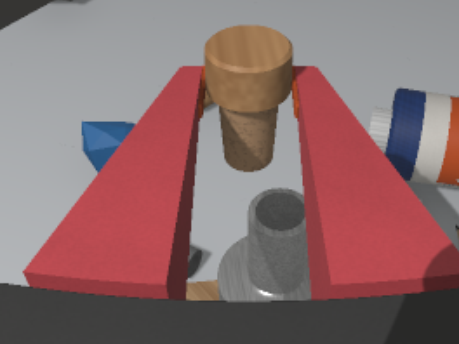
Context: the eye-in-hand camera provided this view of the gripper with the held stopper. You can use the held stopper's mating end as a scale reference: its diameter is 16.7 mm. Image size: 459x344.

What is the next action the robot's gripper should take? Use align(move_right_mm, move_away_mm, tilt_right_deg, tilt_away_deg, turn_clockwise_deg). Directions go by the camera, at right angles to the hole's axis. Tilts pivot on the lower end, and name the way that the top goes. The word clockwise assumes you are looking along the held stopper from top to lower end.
align(10.8, 7.2, 0, -3, 0)
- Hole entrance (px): x=280, y=211
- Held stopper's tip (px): x=248, y=155
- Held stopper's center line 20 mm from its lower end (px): x=248, y=102
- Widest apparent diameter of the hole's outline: 50 px
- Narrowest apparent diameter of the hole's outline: 38 px
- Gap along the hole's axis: 36 mm
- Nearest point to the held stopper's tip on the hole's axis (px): x=284, y=139
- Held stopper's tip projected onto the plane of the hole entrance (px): x=248, y=226
